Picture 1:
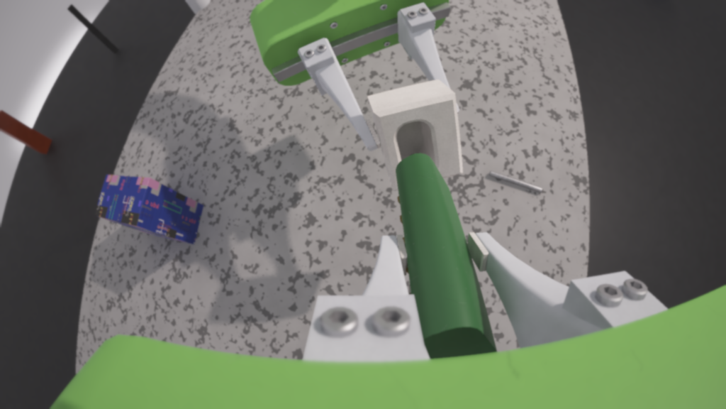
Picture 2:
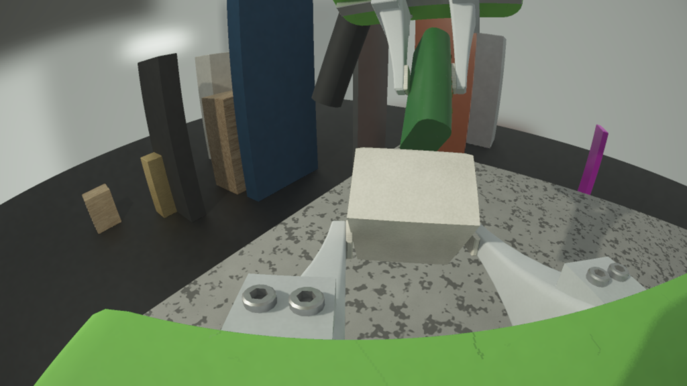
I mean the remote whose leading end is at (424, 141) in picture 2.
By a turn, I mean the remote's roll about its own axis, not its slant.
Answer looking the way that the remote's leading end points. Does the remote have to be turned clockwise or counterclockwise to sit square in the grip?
Clockwise
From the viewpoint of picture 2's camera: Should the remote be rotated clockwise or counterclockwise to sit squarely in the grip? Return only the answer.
Counterclockwise
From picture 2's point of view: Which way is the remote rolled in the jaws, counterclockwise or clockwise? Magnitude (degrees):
Clockwise, 32°
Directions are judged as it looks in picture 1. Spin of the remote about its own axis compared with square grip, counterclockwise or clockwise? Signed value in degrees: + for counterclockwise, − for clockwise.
32
